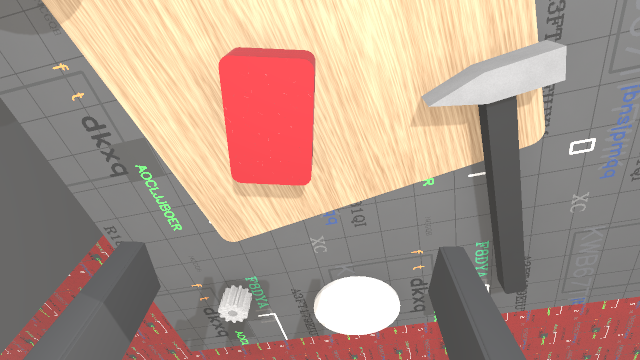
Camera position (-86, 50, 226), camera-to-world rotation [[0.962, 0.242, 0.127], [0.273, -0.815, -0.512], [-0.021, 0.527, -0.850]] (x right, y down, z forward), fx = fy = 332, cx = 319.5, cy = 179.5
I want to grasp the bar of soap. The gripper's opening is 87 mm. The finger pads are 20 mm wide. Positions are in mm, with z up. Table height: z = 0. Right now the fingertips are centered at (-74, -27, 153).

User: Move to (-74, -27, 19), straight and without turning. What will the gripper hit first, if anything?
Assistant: The bar of soap

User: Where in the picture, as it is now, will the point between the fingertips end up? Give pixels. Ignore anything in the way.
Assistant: (311, 113)

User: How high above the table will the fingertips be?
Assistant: 19 mm

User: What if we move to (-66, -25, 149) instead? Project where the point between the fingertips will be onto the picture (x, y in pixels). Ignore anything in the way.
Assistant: (318, 260)

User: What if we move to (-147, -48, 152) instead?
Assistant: (52, 262)
